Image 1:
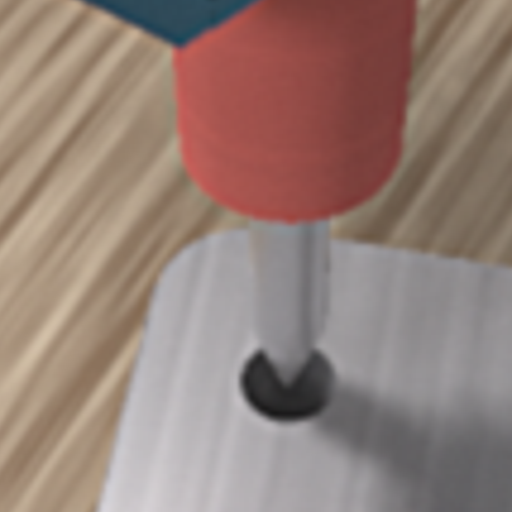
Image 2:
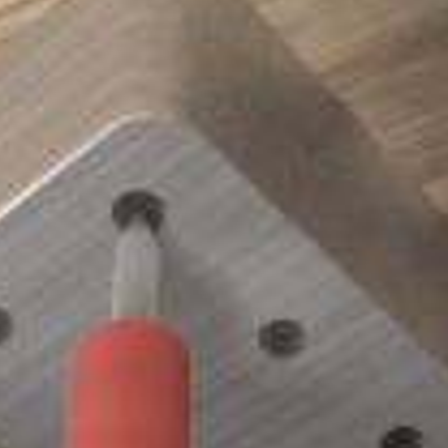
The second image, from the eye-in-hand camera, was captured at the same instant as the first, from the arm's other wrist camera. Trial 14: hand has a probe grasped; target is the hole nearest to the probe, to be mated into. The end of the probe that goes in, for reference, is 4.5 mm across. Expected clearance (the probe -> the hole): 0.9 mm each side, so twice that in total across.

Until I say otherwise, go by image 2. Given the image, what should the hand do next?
It's lined up and straight, so slide it straight in.
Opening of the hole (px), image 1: (288, 381)
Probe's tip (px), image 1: (288, 380)
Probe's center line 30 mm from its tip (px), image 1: (292, 57)
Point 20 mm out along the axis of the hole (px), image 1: (290, 186)
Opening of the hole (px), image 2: (139, 213)
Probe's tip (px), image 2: (139, 214)
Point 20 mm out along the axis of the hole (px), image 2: (133, 333)
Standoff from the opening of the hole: 0 mm
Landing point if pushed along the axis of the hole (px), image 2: (139, 213)
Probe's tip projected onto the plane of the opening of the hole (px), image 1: (288, 381)
